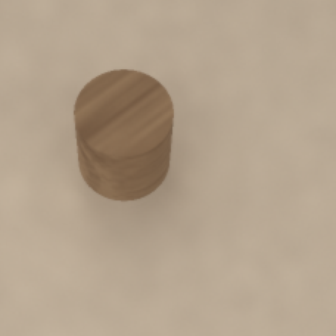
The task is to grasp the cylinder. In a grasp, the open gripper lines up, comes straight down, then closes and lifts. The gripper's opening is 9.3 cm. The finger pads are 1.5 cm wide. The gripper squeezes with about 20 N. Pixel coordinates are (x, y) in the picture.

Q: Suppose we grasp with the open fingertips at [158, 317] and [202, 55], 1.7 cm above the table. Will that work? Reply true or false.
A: false
